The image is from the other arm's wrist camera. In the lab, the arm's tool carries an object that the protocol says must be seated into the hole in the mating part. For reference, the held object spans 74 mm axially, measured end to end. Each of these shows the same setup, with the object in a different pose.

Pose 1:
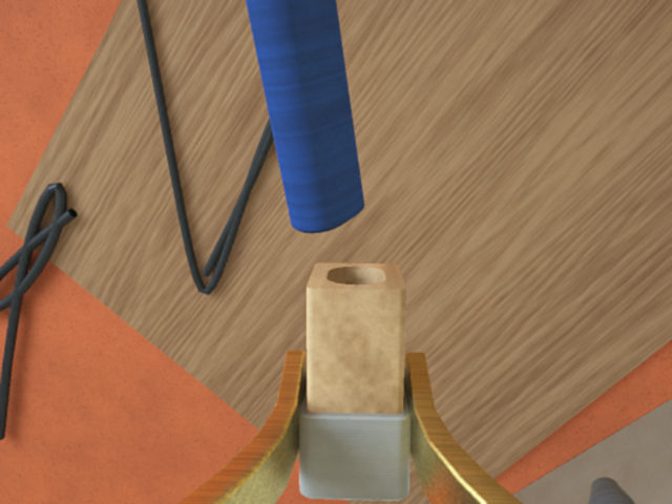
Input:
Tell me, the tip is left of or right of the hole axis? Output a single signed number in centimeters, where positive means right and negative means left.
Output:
-0.52
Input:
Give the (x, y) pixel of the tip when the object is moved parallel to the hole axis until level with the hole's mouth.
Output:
[328, 274]
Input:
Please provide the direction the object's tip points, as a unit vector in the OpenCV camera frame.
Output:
[0.15, 0.89, 0.42]
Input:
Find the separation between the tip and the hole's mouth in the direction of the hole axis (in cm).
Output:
1.08 cm

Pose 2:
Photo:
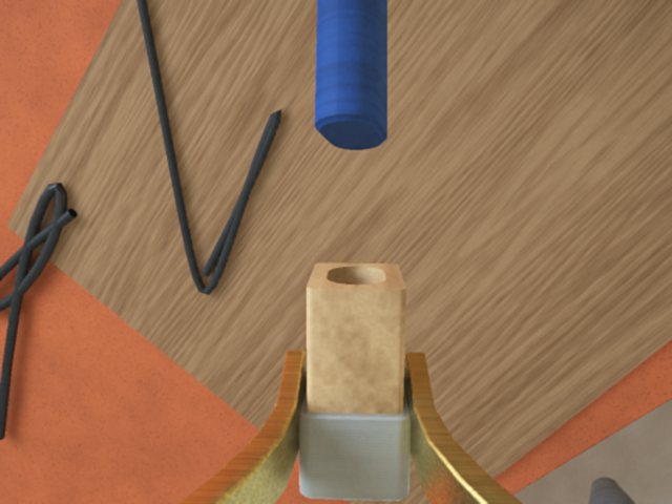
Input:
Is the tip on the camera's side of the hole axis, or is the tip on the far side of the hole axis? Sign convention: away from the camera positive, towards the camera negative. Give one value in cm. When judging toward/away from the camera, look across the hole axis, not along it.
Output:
-0.77
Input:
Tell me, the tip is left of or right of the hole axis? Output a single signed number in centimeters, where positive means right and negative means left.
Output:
-0.10
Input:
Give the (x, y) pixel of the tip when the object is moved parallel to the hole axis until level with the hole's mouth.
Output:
[350, 284]
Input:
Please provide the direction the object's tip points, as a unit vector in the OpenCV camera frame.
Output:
[-0.02, 0.99, -0.15]
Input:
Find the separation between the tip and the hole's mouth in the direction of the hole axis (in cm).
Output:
2.54 cm

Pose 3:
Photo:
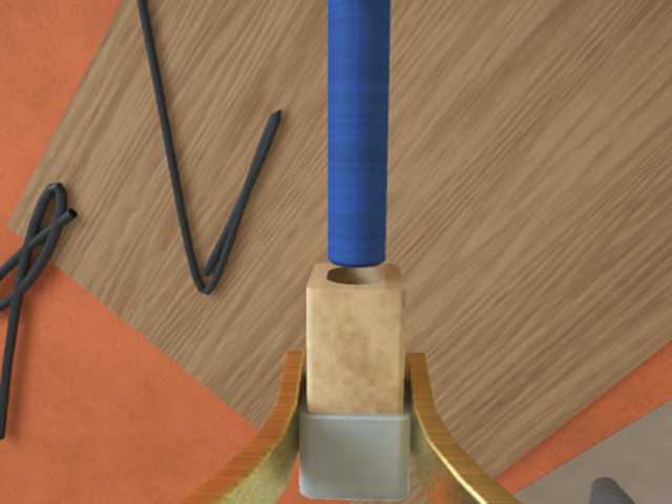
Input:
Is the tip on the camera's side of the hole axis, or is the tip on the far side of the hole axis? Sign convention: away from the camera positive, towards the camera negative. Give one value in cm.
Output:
0.00
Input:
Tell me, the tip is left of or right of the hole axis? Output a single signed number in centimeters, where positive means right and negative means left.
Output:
0.00
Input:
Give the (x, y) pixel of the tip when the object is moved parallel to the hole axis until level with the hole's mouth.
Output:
[356, 274]
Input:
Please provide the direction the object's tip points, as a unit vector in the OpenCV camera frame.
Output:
[0.00, 0.98, 0.18]
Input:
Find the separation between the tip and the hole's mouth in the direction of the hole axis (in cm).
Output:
0.28 cm

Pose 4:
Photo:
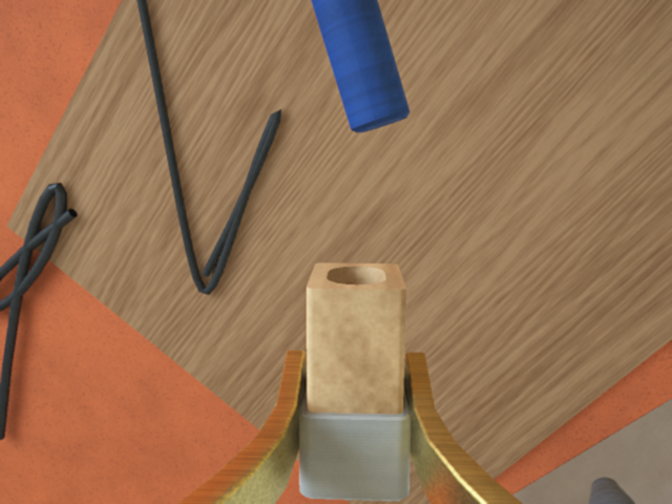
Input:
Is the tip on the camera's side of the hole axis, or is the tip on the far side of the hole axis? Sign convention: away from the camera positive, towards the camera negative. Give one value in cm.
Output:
0.23
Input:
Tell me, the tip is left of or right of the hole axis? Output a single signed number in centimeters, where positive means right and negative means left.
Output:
0.44
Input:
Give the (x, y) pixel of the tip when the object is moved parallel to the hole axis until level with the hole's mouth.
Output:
[379, 272]
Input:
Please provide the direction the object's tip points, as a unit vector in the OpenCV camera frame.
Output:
[0.30, 0.94, 0.14]
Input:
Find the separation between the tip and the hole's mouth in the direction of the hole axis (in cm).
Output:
2.77 cm

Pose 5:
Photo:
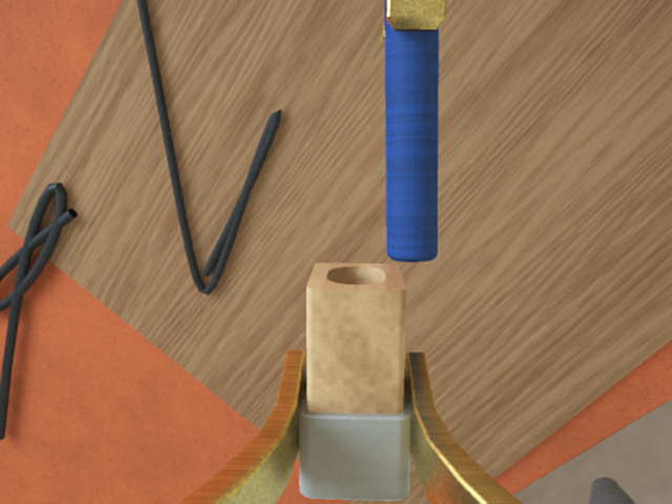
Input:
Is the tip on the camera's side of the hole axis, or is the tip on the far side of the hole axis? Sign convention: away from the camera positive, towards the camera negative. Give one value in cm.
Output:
1.76
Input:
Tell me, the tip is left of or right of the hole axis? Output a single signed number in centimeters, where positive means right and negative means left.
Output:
1.10
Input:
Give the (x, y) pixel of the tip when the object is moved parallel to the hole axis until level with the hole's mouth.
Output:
[411, 258]
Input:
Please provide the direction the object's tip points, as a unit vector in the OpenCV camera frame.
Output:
[0.02, 0.99, 0.15]
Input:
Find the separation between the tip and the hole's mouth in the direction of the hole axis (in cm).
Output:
0.04 cm

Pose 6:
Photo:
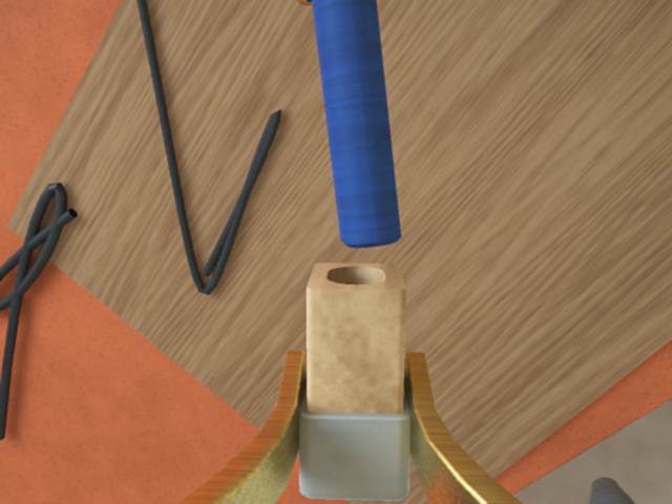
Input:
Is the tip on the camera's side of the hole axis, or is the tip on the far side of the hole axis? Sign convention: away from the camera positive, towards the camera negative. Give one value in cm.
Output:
0.10
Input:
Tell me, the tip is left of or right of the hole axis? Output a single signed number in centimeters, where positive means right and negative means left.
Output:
0.26
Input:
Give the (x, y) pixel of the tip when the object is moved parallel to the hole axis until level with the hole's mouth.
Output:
[370, 273]
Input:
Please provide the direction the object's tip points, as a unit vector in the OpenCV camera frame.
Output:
[0.12, 0.98, 0.13]
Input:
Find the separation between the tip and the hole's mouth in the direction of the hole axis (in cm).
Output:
0.61 cm

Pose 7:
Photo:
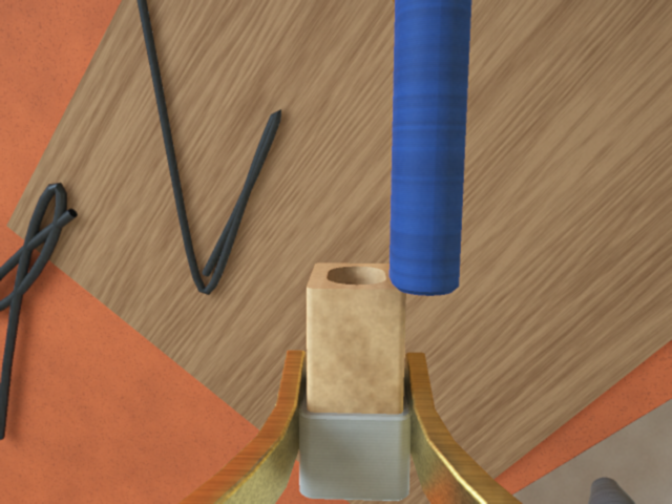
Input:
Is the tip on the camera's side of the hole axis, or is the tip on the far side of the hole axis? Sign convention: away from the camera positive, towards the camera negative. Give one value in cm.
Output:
-1.19
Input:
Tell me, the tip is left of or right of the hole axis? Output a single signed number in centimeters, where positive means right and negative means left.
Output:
1.17
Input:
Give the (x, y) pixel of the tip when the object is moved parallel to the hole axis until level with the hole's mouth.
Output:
[422, 292]
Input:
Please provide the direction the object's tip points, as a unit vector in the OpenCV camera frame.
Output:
[0.00, 0.98, 0.18]
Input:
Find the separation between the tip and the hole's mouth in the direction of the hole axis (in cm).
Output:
0.12 cm
